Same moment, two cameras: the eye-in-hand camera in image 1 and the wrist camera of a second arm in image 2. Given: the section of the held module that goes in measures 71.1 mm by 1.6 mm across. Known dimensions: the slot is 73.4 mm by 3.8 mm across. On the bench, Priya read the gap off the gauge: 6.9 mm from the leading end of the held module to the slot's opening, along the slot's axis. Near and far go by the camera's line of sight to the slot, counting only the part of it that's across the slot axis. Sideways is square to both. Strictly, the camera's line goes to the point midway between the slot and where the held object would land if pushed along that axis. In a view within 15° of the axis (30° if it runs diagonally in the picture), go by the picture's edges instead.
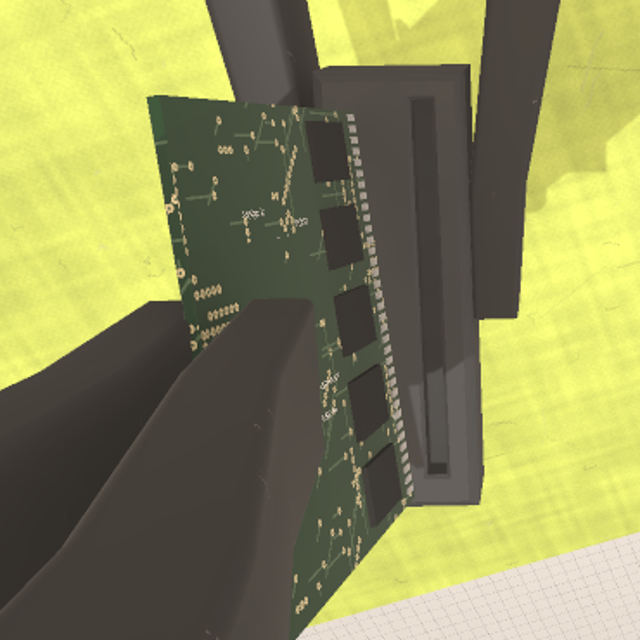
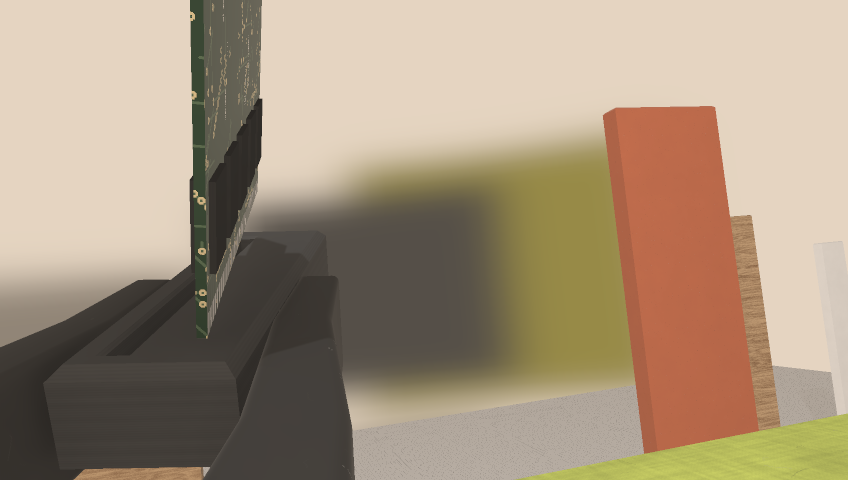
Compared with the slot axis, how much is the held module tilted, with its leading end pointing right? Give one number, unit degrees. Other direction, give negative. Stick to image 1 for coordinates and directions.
11
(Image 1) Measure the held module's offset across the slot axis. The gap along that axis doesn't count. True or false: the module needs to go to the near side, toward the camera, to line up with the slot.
True
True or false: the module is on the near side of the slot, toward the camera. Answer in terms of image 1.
False
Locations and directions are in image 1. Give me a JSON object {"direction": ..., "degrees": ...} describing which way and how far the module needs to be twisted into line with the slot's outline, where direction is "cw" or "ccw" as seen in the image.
{"direction": "cw", "degrees": 8}
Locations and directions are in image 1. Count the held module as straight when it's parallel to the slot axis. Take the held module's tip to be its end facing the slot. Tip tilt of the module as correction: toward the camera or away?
As correction, the tip should be tilted 3° toward the camera.
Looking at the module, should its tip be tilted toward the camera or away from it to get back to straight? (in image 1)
toward
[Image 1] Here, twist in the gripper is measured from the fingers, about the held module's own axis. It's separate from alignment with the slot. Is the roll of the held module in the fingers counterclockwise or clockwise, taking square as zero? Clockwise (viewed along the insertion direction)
counterclockwise
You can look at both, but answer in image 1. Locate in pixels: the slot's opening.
(429,295)
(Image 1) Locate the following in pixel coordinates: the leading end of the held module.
(380,306)
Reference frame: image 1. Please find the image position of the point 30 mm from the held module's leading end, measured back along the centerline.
(321,336)
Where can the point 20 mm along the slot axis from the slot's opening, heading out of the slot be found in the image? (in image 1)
(415,328)
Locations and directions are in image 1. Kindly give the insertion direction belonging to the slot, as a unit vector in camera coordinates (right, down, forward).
[-0.01, -0.22, 0.98]
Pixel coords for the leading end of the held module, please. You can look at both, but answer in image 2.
(234,246)
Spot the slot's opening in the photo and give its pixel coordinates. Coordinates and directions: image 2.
(199,279)
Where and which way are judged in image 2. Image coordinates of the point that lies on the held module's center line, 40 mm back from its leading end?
(236,42)
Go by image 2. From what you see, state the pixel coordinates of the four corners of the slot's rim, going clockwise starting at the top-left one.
(101,354), (240,236), (254,236), (127,353)
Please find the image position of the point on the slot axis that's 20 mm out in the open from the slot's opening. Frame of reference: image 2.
(188,183)
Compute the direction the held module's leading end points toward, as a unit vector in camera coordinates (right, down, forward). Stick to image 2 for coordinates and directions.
[-0.12, 0.92, 0.38]
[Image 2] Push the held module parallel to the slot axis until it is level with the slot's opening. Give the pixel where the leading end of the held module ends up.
(238,278)
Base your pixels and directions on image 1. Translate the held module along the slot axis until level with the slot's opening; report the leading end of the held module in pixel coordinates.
(386,296)
